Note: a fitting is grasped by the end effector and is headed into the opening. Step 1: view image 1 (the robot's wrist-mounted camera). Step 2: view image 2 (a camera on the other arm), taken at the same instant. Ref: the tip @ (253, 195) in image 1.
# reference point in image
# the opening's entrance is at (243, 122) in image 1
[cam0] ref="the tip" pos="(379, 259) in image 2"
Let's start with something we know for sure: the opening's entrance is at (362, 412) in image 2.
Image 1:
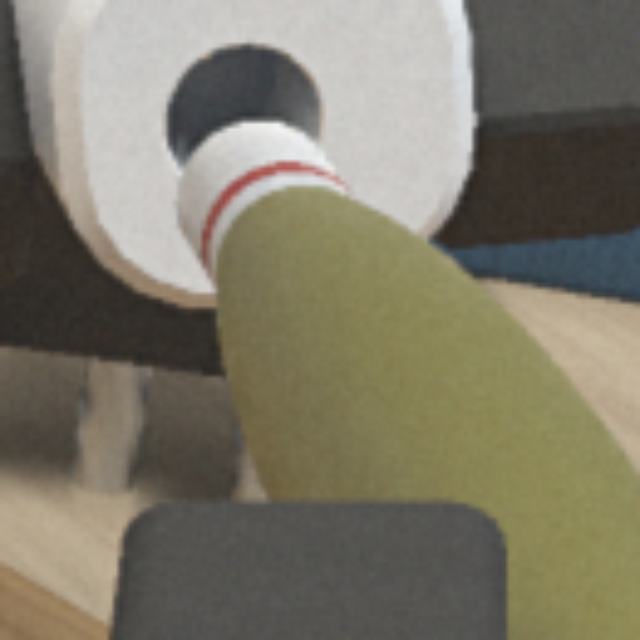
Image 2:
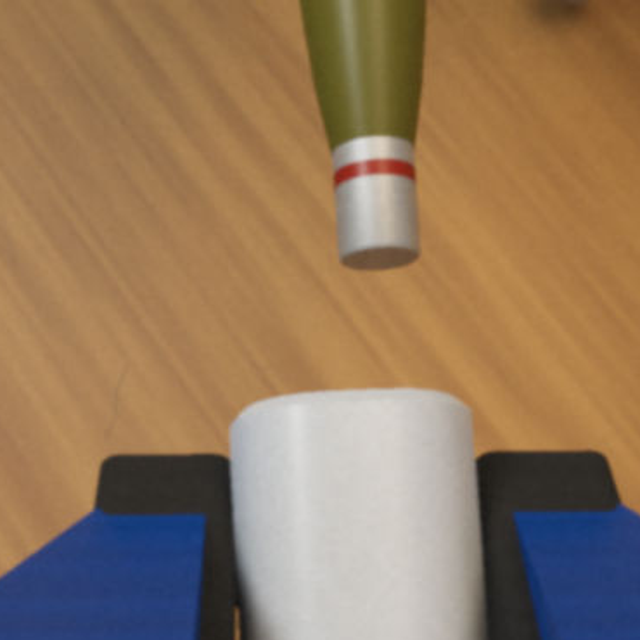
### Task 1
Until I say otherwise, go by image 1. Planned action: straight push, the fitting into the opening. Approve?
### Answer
No. Move the fitting 1.7 mm right and 0.6 mm down in the image. Then push it straight in.
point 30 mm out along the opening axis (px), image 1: (446, 419)
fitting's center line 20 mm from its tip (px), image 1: (390, 404)
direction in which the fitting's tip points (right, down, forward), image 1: [-0.22, -0.38, 0.90]
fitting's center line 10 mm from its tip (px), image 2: (370, 114)
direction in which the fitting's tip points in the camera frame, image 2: [0.05, 0.98, -0.17]
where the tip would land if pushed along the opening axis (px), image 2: (389, 409)
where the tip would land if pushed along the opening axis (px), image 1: (196, 108)
